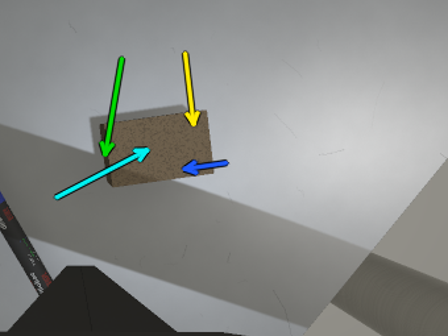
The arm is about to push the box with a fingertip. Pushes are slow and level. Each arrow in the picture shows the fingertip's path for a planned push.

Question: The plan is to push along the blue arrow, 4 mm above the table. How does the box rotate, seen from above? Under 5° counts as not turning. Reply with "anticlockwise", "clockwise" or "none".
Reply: clockwise
